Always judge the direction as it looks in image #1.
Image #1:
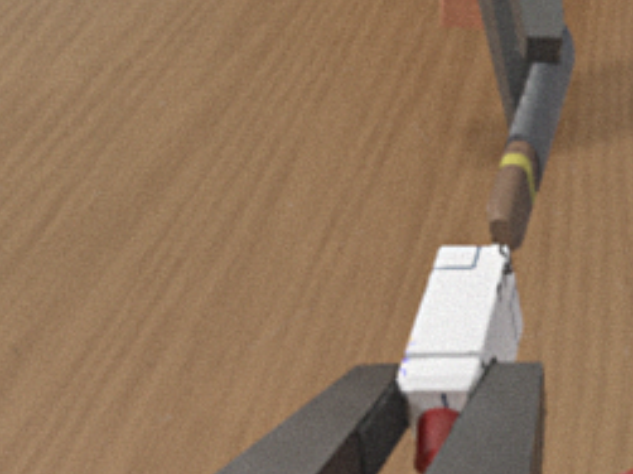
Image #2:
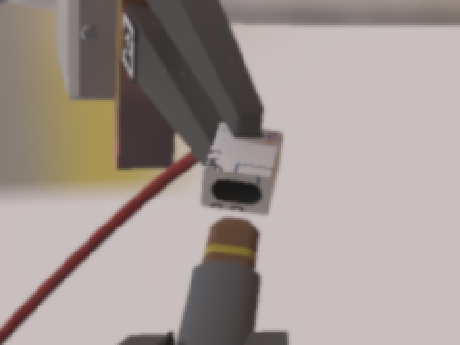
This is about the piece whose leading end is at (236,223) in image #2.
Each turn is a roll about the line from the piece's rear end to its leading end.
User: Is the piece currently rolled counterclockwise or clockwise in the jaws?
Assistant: counterclockwise

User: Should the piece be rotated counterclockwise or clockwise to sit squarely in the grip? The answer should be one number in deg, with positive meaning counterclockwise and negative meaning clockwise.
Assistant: -14
